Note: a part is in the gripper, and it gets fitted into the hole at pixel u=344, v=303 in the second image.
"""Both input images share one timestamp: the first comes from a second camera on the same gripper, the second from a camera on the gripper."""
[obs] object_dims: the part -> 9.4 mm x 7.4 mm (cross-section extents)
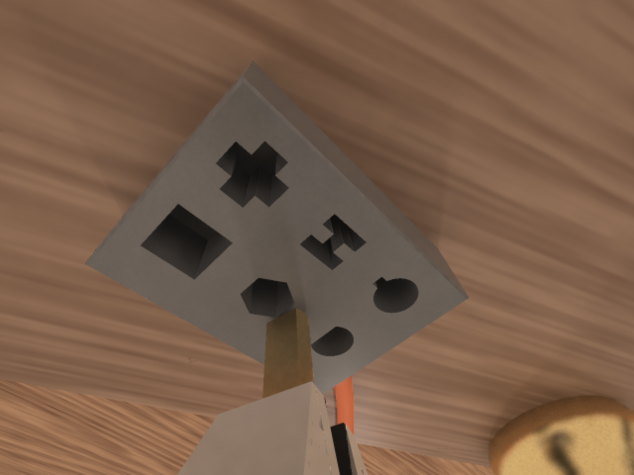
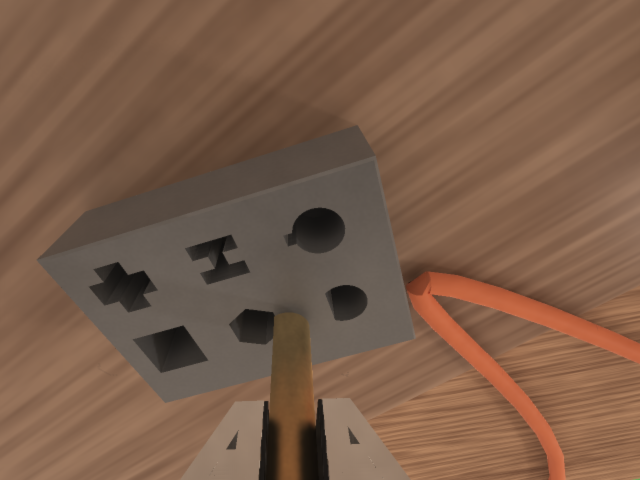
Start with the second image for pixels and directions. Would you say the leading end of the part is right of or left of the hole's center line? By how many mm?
left, 13 mm
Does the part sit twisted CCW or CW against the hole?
It sits twisted 14° CW.
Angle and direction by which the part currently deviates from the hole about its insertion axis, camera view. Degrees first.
14° clockwise
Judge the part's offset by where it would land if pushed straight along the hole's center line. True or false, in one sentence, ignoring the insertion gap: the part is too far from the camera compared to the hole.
True, it is too far from the camera.
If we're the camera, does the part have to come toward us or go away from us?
toward us
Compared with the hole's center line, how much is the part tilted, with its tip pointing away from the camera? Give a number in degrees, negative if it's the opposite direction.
0
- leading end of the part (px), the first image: (287,321)
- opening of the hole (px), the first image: (332,341)
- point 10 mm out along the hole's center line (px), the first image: (337,377)
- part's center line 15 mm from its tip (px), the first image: (288,378)
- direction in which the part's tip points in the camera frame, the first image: [-0.08, -0.53, 0.85]
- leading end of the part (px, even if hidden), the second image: (288,326)
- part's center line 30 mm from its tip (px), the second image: (287,469)
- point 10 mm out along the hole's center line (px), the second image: (350,338)
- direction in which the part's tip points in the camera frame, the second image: [-0.07, -0.53, 0.85]
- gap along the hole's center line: 1 mm
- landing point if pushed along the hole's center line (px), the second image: (288,323)
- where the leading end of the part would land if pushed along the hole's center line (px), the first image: (287,318)
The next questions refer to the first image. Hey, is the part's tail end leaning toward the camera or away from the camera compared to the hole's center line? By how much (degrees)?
0 deg
